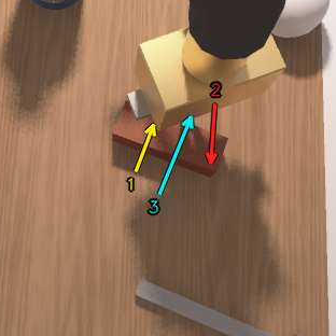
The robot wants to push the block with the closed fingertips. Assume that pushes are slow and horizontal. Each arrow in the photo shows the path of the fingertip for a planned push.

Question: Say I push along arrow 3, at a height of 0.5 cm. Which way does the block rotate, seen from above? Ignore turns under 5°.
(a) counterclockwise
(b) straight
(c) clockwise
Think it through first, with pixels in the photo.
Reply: The push goes from [159, 193] to [190, 117].
In the photo, it goes mostly up.
The center of mass is at [168, 139].
The push's line passes right of the center of mass.
Pushing up, right of the center of mass, turns it counterclockwise.
Answer: a
